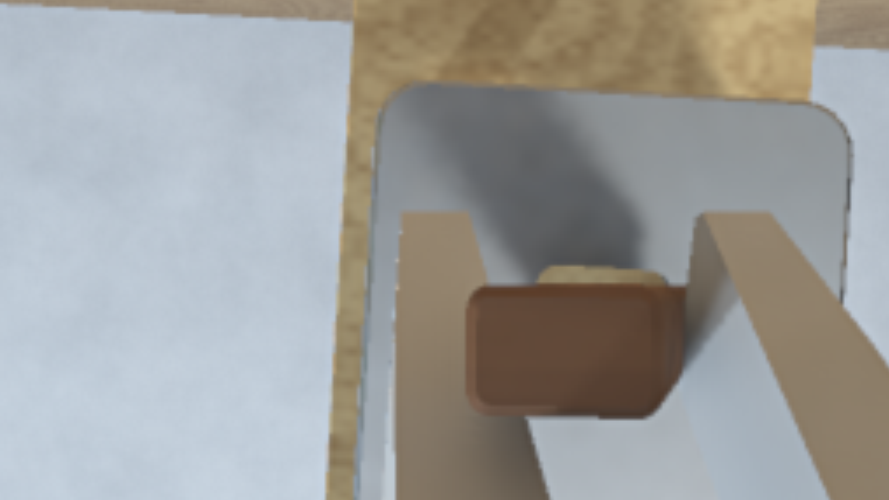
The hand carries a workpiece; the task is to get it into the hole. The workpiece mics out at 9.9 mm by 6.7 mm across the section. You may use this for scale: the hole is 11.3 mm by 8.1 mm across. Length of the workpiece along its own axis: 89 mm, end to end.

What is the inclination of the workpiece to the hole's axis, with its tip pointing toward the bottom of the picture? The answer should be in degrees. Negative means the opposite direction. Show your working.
Tip at [632, 325]
50 mm back along its center line: [601, 337]
If it were straight, that would be at [731, 392]
The difference has a component of 53.3 px toward the top of the picture
At about 15.63 px/mm, that's 53.3 / 15.63 = 3.4 mm
Its rear end leans asin(3.4 / 50) = 4° that way, so its tip points toward the bottom of the picture
Final answer: 4
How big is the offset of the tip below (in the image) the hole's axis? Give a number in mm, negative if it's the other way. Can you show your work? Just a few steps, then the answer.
Tip at [632, 325], hole at [602, 315]
Gap along the axis ≈ 7.7 mm
Pushed straight in, it lands at [621, 317]
Its miss has a component of 1.4 px toward the bottom of the picture
Scale that way ≈ 11.88 px/mm
Offset = 1.4 / 11.88 = 0.1 mm
Final answer: 0.1
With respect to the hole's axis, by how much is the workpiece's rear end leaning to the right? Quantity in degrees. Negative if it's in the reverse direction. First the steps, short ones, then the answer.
Tip at [632, 325]
50 mm back along its center line: [601, 337]
If it were straight, that would be at [731, 392]
The difference has a component of 127.8 px to the left
At about 15.92 px/mm, that's 127.8 / 15.92 = 8.0 mm
Its rear end leans asin(8.0 / 50) = 9° that way, so its tip points to the right
Final answer: -9
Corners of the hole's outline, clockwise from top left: [537, 263], [673, 272], [667, 368], [532, 359]
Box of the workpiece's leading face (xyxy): [578, 290, 687, 360]
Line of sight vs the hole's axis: 8 deg
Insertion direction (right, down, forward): [0.09, -0.02, 1.00]
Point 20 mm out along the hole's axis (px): [632, 337]
